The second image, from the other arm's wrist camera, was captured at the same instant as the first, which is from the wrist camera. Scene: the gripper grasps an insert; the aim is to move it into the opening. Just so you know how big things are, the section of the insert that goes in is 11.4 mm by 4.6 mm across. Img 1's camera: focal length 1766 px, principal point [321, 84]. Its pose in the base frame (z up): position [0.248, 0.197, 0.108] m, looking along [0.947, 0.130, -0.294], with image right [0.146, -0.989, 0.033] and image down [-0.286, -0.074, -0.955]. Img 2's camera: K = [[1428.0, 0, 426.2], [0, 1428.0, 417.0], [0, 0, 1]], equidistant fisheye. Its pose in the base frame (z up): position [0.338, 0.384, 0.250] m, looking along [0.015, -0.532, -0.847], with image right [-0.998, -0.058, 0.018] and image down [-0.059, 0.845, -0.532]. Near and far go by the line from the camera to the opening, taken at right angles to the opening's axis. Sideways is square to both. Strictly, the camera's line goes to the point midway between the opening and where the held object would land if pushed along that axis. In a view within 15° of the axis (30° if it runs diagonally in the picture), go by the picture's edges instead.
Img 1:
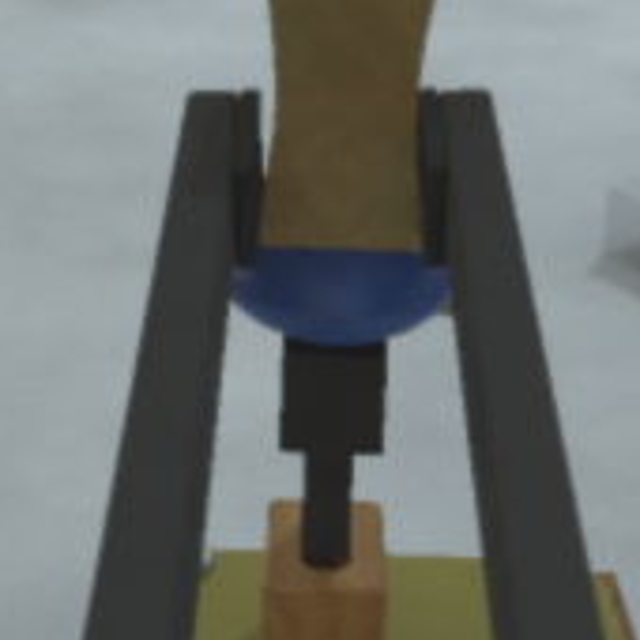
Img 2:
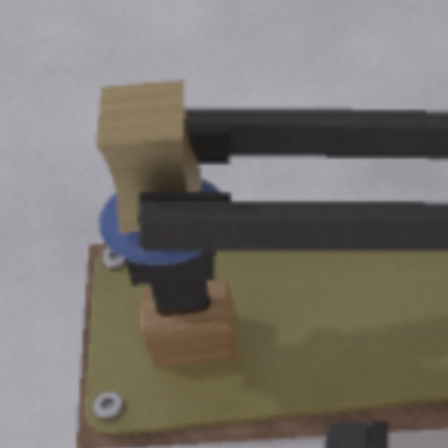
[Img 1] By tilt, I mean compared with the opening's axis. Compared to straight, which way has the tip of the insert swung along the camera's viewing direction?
Away from the camera
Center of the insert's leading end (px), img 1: [325, 527]
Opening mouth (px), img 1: [325, 540]
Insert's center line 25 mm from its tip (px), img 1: [336, 280]
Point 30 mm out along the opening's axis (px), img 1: [336, 235]
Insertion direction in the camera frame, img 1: [-0.03, 0.98, 0.21]
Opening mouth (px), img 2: [183, 305]
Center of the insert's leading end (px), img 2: [182, 301]
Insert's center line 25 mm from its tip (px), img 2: [164, 221]
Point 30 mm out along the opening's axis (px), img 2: [151, 210]
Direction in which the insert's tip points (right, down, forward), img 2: [0.00, 0.54, 0.84]
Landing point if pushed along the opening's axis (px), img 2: [183, 305]
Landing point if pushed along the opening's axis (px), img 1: [324, 540]

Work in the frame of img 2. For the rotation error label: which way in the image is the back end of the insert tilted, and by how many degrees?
Right, 4.0°
